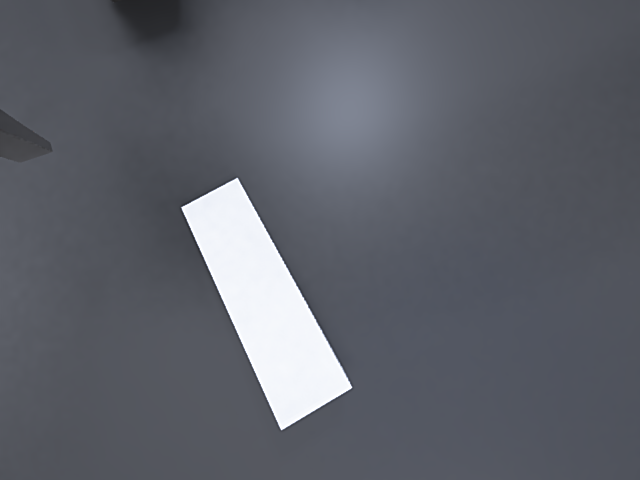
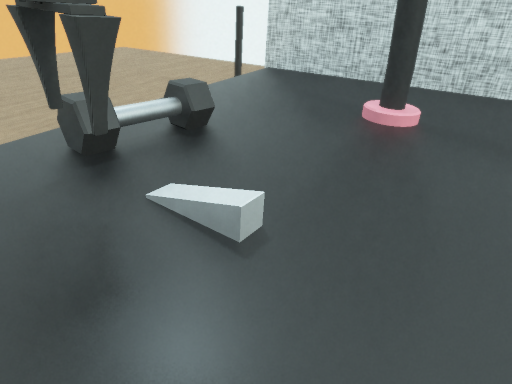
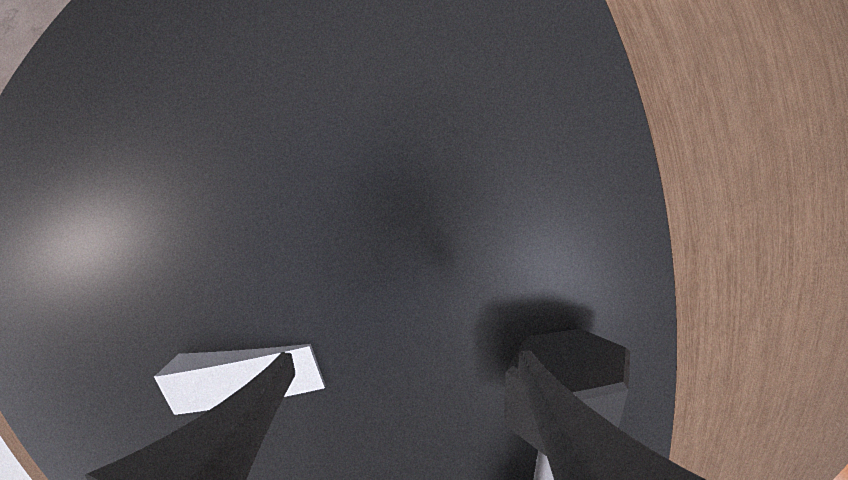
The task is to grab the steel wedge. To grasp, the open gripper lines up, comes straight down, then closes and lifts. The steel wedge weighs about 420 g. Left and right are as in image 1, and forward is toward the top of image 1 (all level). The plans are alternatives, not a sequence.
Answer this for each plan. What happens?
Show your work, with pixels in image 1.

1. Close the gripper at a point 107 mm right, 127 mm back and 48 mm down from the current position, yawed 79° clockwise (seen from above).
Open fingertips: (219, 451) and (398, 335)
Their height above the table: 13 mm
Way in: clear.
The fingers overlap it by 18 mm from their tips.
Width at the pads: 29 mm
Once gripped, the pads press on it head-on.
Weight: about 420 g
Center of mass: (274, 316), 36 mm horizontally from the middle of where it's gripped
The pads can hold that.
Answer: It's held firmly, and lifts cleanly.

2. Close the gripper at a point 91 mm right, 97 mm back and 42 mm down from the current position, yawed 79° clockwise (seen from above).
Open fingertips: (179, 375) and (359, 262)
Their height above the table: 18 mm
Way in: clear.
The fingers overlap it by 4 mm from their tips.
Width at the pads: 29 mm
Once gripped, the pads press on it head-on.
Weight: about 420 g
Center of mass: (274, 316), 1 mm horizontally from the middle of where it's gripped
The pads can hold that.
Answer: It's held firmly, and lifts cleanly.

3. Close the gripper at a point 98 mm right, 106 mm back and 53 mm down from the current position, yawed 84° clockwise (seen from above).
Open fingertips: (199, 384) and (379, 294)
Their height above the table: 8 mm
Way in: clear.
The fingers overlap it by 18 mm from their tips.
Width at the pads: 30 mm
Once gripped, the pads press on it head-on.
Weight: about 420 g
Center of mass: (274, 316), 12 mm horizontally from the middle of where it's gripped
The pads can hold that.
Answer: It's held firmly, and lifts cleanly.
